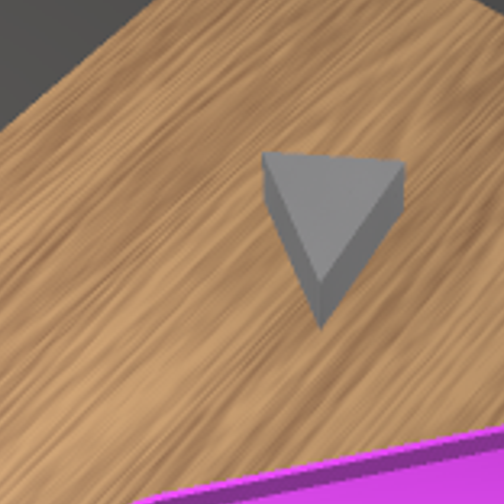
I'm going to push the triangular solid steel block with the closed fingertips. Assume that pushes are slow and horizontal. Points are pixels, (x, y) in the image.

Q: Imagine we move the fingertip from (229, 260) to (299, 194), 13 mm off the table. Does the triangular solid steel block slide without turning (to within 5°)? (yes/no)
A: no
